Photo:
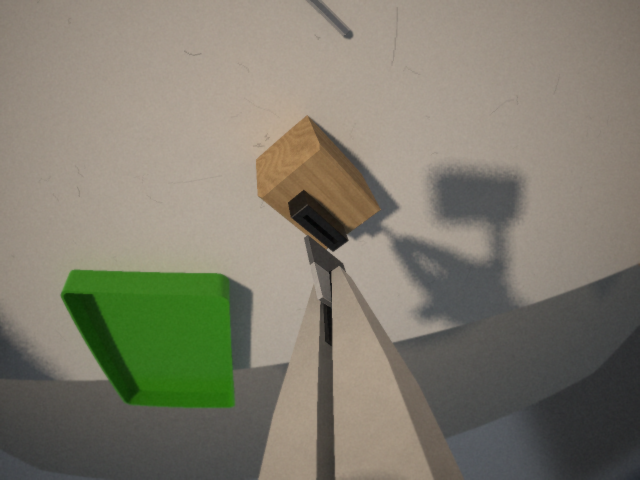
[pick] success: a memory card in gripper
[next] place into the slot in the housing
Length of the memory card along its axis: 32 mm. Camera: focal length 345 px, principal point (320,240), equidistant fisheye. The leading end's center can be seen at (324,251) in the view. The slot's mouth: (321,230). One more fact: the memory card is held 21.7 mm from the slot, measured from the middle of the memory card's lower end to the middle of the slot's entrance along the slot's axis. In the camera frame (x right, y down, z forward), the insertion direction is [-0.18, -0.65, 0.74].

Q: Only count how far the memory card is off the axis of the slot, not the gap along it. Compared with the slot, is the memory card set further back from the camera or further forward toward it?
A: Further forward

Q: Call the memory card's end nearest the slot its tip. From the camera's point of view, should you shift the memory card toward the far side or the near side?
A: The far side

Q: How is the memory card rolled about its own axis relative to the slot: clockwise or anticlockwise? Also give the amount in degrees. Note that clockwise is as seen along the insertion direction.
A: 0°

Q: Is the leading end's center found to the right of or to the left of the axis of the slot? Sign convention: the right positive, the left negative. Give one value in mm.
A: -1.2

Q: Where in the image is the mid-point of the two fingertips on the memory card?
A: (332,278)

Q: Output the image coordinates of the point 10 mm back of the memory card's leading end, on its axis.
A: (329,267)

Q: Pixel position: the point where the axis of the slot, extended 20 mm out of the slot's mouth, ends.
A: (329,259)

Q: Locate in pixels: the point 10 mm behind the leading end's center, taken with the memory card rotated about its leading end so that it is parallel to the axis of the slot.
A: (329,267)

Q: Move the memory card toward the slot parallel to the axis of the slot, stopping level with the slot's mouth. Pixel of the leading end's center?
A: (315,219)
